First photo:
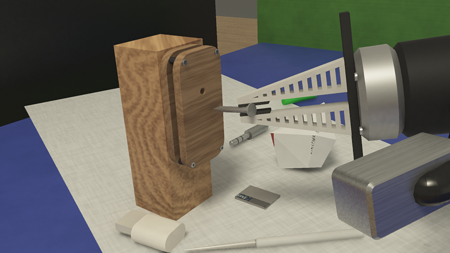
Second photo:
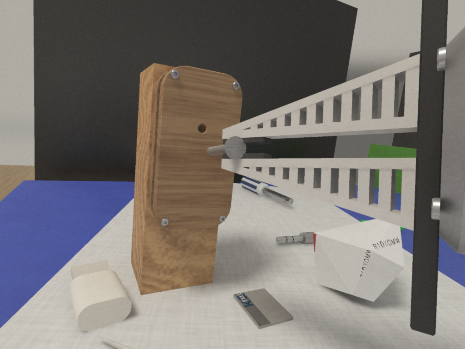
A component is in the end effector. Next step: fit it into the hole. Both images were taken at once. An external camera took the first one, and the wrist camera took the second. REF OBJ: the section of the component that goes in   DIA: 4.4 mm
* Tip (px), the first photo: (213, 108)
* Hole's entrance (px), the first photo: (202, 91)
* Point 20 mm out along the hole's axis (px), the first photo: (224, 95)
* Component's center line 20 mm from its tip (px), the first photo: (234, 109)
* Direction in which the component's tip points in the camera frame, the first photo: [-0.75, -0.05, 0.66]
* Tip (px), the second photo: (206, 152)
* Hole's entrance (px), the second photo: (202, 128)
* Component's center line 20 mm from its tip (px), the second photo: (221, 149)
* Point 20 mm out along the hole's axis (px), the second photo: (217, 130)
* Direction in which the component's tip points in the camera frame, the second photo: [-0.43, -0.02, 0.90]
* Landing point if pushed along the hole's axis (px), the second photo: (200, 149)
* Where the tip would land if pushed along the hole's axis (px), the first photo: (203, 106)
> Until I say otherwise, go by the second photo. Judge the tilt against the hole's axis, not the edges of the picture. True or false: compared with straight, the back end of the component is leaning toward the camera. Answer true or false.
true
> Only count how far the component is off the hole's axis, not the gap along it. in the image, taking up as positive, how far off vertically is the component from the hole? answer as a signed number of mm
-12 mm
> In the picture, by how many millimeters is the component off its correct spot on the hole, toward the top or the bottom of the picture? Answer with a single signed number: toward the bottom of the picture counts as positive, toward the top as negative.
+12 mm
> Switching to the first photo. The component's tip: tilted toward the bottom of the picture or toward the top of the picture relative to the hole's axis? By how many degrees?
8 degrees down
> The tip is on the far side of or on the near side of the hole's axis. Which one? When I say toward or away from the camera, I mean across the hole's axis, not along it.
Far side
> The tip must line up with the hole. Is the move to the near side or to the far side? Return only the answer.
Near side
